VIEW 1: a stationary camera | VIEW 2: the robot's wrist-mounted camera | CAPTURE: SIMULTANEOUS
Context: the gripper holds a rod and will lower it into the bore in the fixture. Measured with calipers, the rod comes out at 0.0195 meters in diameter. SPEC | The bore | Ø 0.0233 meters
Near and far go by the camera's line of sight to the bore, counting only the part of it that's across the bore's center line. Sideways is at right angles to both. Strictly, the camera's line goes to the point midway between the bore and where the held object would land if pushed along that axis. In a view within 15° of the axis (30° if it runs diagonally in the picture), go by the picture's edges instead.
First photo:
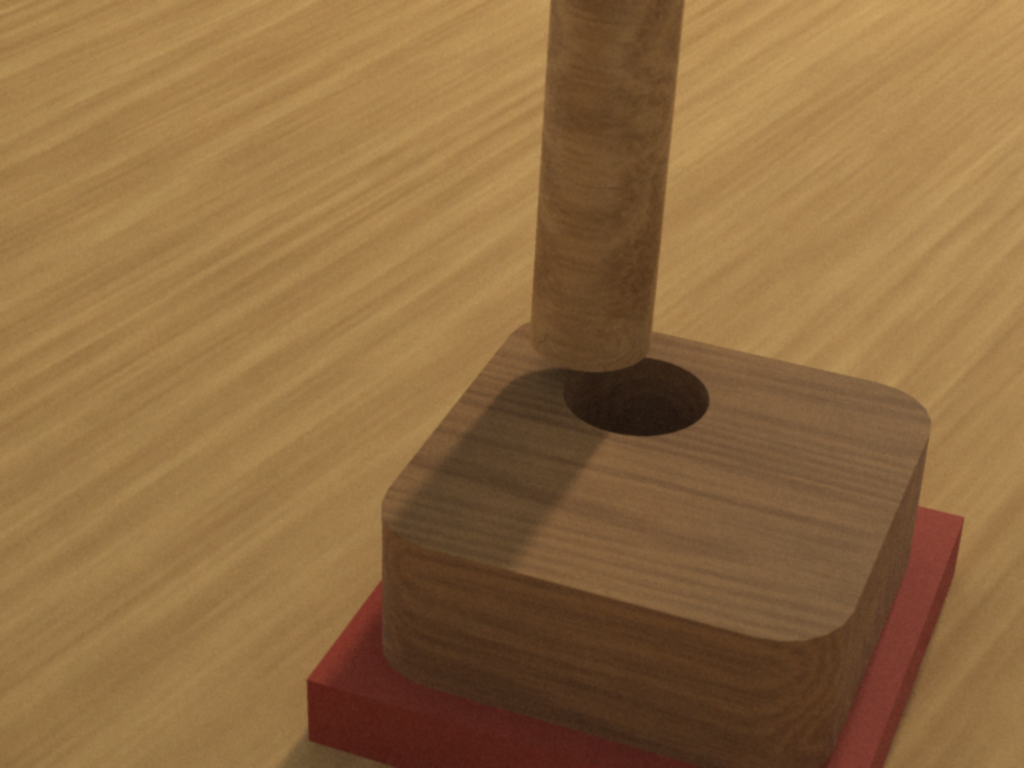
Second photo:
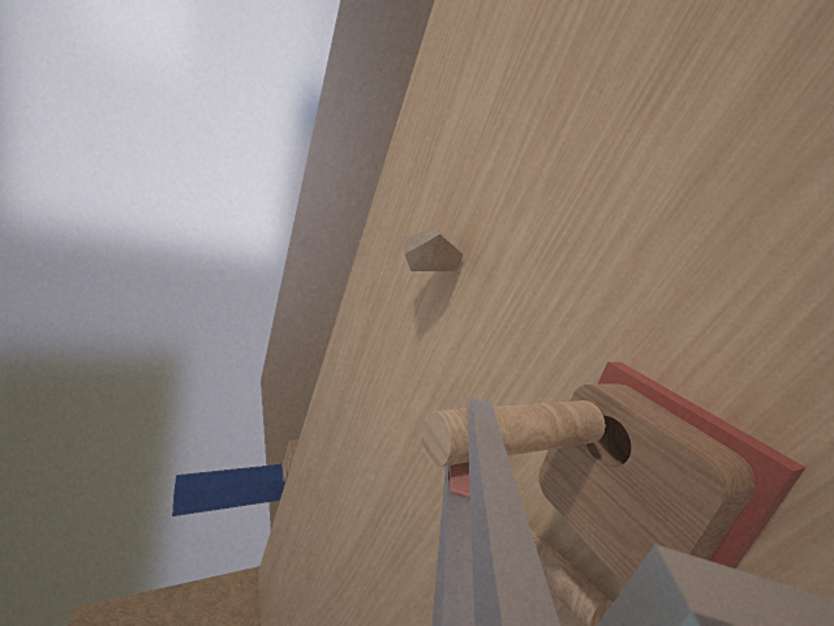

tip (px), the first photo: [590, 338]
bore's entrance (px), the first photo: [636, 395]
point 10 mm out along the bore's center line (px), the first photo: [640, 341]
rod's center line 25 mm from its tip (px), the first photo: [601, 201]
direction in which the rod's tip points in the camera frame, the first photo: [-0.05, 0.83, 0.55]
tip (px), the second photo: [586, 421]
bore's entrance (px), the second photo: [606, 440]
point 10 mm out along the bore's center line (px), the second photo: [593, 442]
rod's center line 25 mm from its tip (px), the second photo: [550, 425]
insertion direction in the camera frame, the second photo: [0.88, 0.09, 0.47]
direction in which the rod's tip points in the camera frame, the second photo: [0.87, 0.08, 0.49]
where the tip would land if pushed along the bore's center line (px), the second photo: [593, 420]
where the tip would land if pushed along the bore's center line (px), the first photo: [588, 369]
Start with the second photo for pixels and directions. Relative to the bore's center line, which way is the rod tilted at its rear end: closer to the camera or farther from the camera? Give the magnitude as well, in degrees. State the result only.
1° closer
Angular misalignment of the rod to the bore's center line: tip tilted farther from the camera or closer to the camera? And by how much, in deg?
1° farther
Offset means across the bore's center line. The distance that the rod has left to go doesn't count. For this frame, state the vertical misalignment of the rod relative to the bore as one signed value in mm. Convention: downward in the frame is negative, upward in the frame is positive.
+9.6 mm
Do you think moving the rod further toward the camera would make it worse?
No
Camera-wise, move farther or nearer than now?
Nearer
